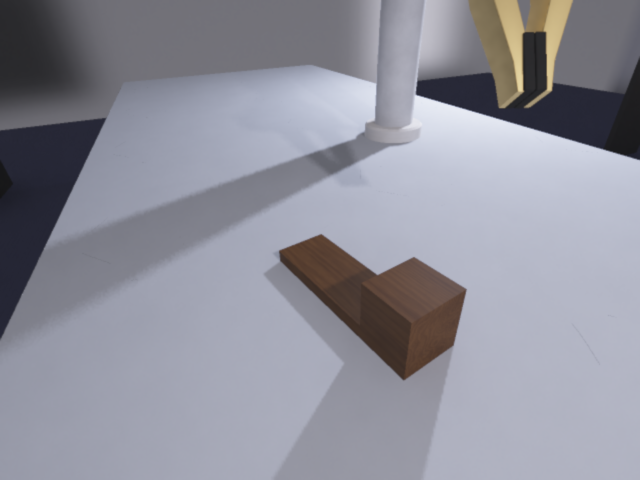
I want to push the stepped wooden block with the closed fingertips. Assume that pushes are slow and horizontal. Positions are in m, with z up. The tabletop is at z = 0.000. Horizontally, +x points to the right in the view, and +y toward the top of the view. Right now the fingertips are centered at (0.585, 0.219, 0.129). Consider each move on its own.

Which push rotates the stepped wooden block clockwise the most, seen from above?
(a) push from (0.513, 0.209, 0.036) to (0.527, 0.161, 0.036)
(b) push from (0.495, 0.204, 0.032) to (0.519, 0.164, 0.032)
(a)

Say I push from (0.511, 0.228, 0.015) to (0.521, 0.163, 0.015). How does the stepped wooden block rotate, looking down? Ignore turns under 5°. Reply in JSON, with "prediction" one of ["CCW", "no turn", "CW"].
{"prediction": "CW"}

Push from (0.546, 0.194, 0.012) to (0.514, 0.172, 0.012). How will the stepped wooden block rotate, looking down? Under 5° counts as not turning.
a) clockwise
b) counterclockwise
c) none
a

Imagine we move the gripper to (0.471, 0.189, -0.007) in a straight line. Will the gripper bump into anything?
Yes

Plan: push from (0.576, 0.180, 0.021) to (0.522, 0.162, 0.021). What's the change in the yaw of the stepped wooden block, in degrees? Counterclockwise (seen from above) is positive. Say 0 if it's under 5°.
-22

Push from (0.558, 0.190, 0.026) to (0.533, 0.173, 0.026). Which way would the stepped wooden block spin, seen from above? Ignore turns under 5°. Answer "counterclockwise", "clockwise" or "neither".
clockwise
